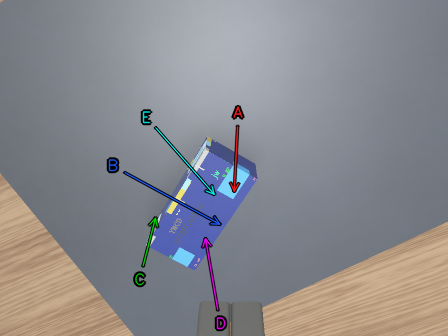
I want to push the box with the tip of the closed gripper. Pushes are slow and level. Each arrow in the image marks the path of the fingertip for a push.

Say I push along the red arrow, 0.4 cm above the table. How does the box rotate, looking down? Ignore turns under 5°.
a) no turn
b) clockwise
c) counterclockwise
b
